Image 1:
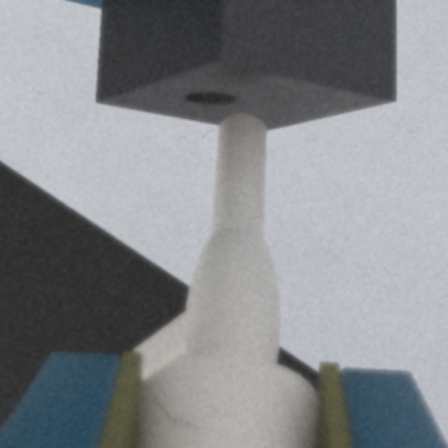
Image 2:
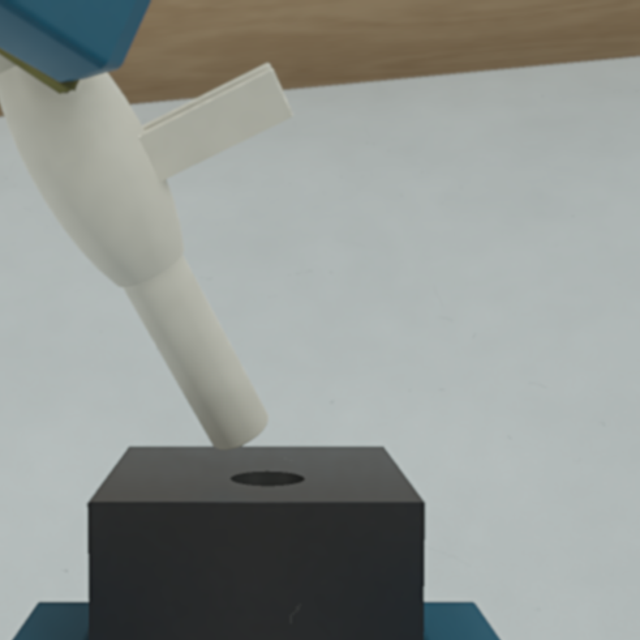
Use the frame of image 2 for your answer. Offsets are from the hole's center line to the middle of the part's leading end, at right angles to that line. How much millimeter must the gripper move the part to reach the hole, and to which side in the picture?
2 mm to the right

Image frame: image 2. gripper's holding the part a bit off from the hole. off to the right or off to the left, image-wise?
to the left

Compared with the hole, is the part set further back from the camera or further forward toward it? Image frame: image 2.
Further back

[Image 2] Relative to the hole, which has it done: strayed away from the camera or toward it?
away

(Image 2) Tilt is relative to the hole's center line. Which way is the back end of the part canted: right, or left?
It's canted left.

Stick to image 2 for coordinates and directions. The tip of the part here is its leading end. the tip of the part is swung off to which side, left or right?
right

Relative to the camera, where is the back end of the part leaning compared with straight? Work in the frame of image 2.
Toward the camera

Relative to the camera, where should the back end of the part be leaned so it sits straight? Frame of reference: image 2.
Away from the camera
